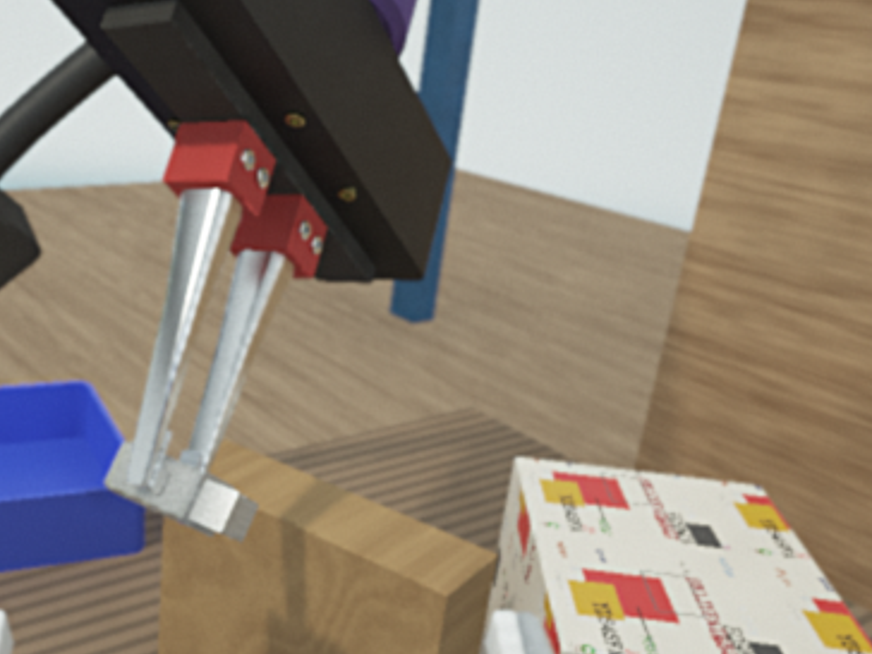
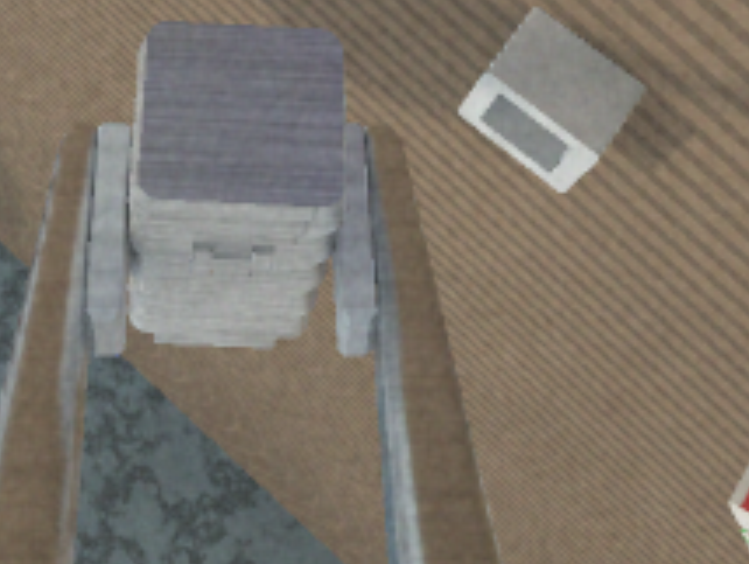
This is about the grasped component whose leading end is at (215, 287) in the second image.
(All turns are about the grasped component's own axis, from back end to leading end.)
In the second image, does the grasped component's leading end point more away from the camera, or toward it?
away
